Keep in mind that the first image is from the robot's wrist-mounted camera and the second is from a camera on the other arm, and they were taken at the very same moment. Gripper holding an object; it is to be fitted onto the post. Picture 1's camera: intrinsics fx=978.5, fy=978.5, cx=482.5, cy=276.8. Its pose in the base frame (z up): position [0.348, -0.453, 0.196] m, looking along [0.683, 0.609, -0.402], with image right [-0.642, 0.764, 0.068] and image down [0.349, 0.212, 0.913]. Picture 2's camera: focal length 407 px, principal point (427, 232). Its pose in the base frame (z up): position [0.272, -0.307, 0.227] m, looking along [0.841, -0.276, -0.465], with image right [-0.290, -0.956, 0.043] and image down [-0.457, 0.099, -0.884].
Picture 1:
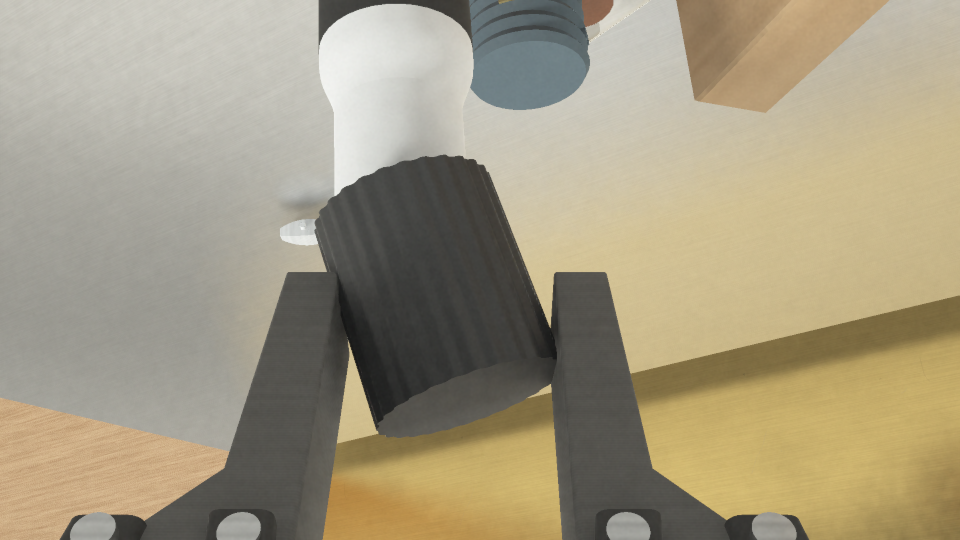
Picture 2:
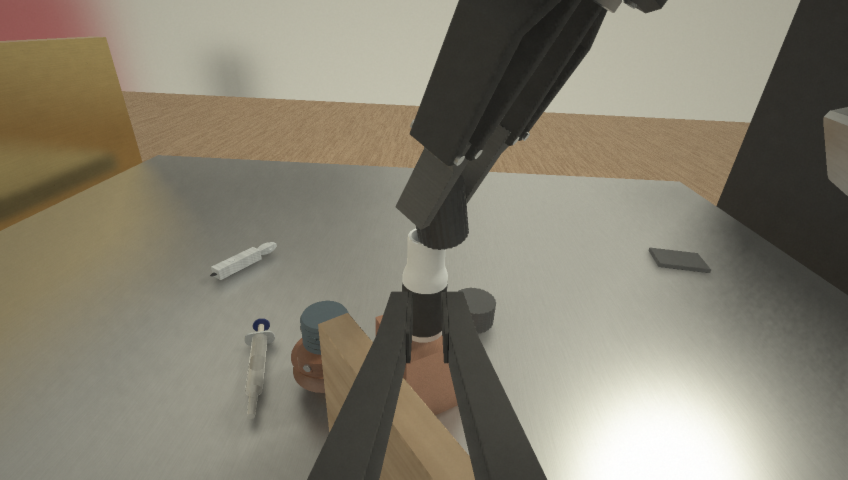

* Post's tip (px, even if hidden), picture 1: (402, 206)
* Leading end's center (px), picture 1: (403, 206)
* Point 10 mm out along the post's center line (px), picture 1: (404, 263)
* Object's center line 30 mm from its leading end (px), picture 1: (468, 391)
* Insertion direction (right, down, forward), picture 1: [-0.07, -0.91, 0.40]
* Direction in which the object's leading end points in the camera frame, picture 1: [-0.33, -0.88, 0.35]
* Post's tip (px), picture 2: (427, 235)
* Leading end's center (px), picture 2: (443, 232)
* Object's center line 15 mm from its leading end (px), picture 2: (440, 210)
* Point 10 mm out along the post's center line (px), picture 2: (428, 219)
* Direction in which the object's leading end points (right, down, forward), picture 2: [0.13, 0.76, 0.63]
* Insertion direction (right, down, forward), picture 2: [-0.04, 0.88, 0.47]
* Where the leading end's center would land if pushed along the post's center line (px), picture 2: (442, 241)
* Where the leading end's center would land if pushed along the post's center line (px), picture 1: (402, 174)
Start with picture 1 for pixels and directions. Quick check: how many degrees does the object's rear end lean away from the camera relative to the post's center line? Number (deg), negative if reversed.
1
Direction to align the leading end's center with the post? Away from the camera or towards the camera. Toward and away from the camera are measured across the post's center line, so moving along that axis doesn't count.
Away
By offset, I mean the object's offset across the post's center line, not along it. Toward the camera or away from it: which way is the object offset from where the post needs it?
Toward
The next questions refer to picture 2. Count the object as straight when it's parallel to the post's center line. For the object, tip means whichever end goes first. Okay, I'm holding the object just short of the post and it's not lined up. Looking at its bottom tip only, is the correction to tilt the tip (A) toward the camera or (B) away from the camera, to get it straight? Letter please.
A
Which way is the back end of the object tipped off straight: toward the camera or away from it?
The back end is tipped toward the camera.
